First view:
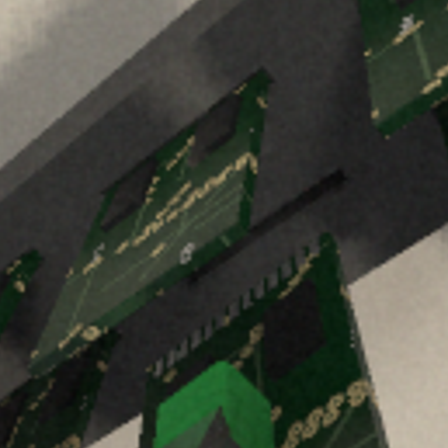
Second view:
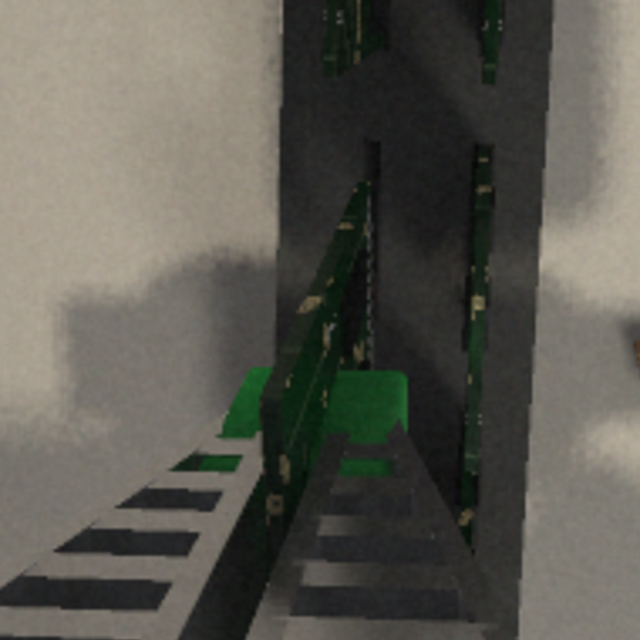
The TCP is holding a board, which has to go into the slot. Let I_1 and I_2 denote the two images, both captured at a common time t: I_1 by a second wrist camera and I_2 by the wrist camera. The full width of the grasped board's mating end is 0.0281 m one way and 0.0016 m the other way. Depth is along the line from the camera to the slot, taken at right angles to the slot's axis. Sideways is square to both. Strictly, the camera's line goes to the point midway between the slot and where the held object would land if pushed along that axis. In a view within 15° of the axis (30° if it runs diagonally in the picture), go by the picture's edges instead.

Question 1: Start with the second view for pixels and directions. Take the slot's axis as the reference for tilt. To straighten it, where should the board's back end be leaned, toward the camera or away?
It should be leaned toward the camera.

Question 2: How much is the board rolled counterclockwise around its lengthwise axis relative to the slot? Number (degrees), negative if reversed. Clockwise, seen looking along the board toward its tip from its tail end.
2

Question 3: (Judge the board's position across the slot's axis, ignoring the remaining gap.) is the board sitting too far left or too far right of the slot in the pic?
too far right
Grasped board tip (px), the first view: (238, 305)
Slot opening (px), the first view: (260, 232)
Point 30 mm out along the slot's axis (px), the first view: (245, 352)
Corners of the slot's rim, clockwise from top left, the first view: (180, 279), (339, 169), (347, 180), (189, 288)
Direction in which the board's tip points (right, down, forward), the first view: [0.01, -0.51, 0.86]
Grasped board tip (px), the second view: (366, 284)
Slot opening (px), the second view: (371, 231)
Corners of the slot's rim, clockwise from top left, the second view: (368, 141), (380, 141), (374, 320), (361, 320)
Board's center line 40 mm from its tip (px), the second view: (299, 493)
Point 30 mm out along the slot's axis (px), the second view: (339, 302)
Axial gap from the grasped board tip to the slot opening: 23 mm
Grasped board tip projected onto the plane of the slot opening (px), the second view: (386, 233)
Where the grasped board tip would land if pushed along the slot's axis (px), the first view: (250, 219)

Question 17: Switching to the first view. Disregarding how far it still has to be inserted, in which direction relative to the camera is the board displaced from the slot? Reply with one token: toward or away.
toward

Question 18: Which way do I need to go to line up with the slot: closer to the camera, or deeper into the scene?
Deeper into the scene.
